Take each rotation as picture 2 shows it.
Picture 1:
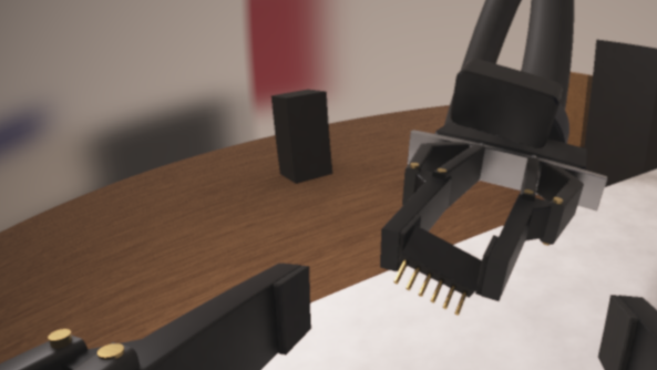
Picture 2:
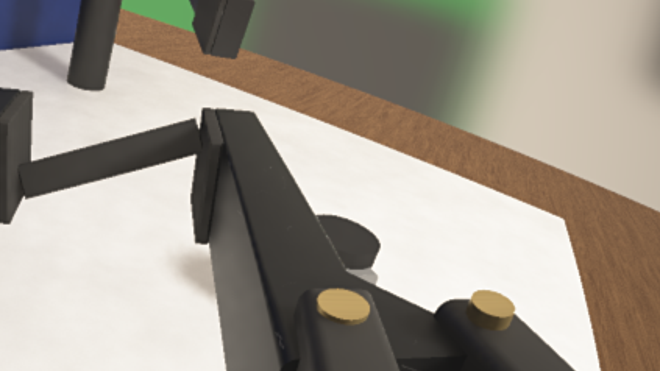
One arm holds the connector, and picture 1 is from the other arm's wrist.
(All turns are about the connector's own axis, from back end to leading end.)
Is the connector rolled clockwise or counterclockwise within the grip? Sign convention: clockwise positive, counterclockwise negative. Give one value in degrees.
-20

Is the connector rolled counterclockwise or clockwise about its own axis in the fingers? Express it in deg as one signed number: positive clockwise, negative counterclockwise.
-20
